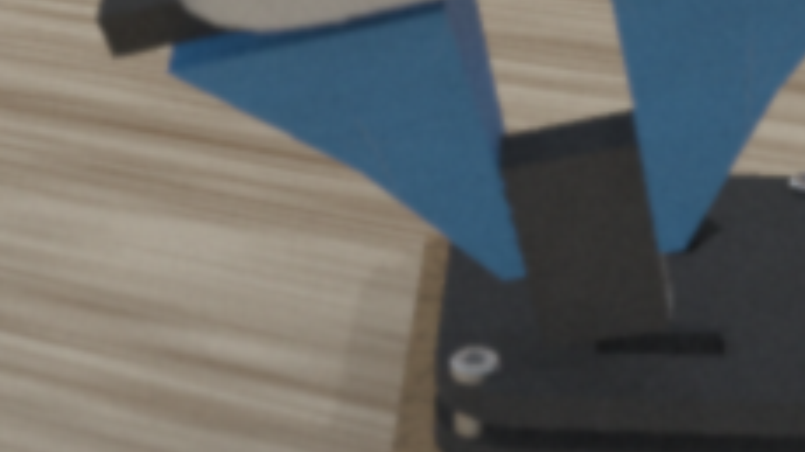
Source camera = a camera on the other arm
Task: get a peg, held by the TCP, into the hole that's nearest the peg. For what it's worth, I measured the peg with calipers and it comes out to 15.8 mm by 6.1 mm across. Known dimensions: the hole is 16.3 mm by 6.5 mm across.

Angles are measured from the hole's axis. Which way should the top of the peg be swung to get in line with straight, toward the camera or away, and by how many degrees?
Away from the camera, 18.6°
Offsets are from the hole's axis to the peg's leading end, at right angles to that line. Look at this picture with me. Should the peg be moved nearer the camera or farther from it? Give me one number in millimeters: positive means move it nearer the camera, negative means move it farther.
-5 mm
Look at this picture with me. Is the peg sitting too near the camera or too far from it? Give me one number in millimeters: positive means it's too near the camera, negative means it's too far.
+5 mm
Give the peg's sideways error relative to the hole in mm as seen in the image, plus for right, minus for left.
-7 mm
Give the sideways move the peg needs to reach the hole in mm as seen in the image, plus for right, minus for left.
+7 mm
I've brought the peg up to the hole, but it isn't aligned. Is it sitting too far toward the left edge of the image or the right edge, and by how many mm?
The left edge, 7 mm
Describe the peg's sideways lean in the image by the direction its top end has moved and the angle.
Left, 11.7°
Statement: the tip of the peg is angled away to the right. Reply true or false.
true
